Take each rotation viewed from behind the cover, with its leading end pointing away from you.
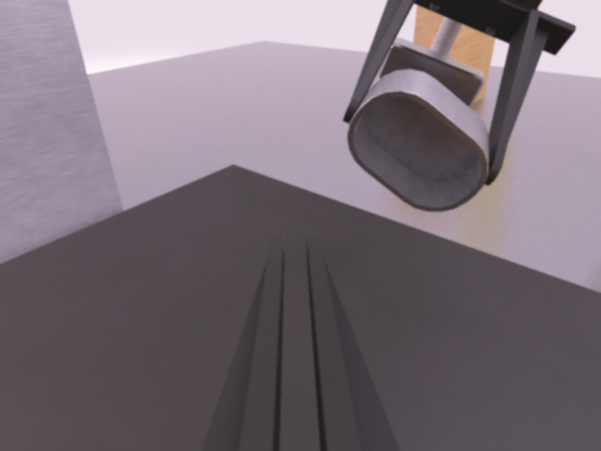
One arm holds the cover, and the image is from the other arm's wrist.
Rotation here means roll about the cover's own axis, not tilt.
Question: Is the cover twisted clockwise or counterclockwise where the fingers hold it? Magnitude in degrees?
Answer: counterclockwise, 16 degrees
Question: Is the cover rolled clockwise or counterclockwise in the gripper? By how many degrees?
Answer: counterclockwise, 16 degrees
